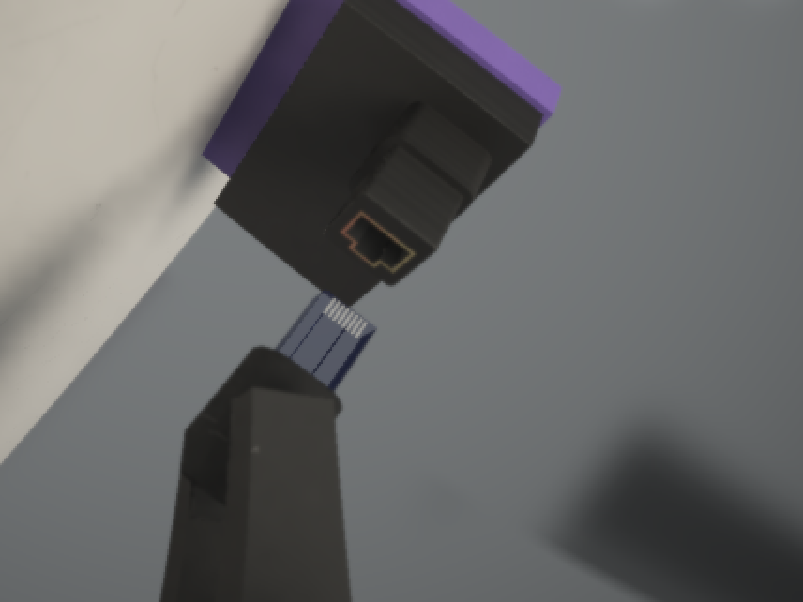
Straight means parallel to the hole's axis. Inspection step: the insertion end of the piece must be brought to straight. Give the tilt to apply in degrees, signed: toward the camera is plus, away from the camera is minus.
-11.7°

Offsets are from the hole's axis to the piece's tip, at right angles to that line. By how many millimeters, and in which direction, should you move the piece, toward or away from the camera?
2.2 mm toward the camera

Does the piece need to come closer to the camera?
Yes.

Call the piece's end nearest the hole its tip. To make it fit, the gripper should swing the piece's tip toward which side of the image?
Left

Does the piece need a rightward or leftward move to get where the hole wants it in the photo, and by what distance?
Leftward, 2.0 mm
